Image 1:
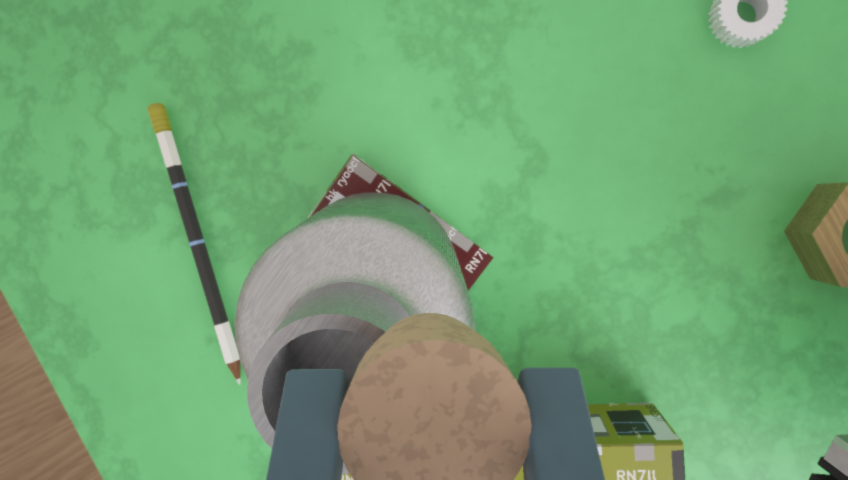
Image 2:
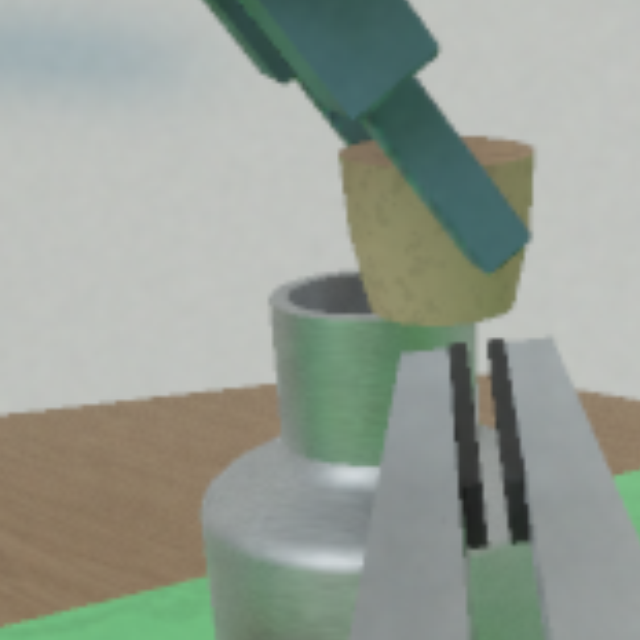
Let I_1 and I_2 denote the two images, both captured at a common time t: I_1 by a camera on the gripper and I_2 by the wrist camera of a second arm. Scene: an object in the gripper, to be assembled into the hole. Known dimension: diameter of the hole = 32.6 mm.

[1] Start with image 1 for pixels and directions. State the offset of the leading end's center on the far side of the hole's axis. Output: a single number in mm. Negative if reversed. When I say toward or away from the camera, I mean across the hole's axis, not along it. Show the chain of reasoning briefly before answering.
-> Image 1: leading end at [429, 368], hole at [333, 396]
Image 2: leading end at [442, 304], hole at [372, 292]
Let g be the gap along the axis, d the offset away from image 1's camera, and s the offset to the right in image 1
s ≈ 20.5 mm
In image 1 it looks -12.0 mm out along the axis: 0.46 g + 0.87 d - 0.15 s = -12.0
In image 2 it looks -2.8 mm out along the axis: 0.97 g - 0.01 d - 0.25 s = -2.8
Solving: g = 2.3 mm, d = -11.5 mm
Answer: -11.5
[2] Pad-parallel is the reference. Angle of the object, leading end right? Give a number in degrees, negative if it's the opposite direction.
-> -1
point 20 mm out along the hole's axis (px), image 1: [316, 444]
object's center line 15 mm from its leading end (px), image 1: [432, 399]
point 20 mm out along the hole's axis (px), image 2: [366, 188]
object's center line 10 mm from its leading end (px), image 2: [440, 250]
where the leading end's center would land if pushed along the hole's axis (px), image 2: [443, 316]
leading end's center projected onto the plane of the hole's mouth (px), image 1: [429, 364]
